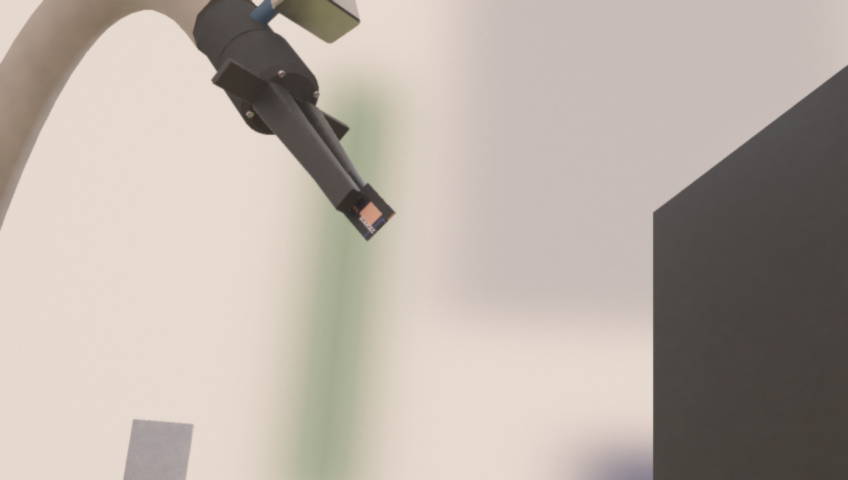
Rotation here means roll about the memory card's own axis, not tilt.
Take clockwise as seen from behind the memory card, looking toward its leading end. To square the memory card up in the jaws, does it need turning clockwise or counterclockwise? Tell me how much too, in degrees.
Clockwise, 11.0°

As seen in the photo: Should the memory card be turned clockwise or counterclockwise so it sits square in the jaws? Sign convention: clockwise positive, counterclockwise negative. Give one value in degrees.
-11.0
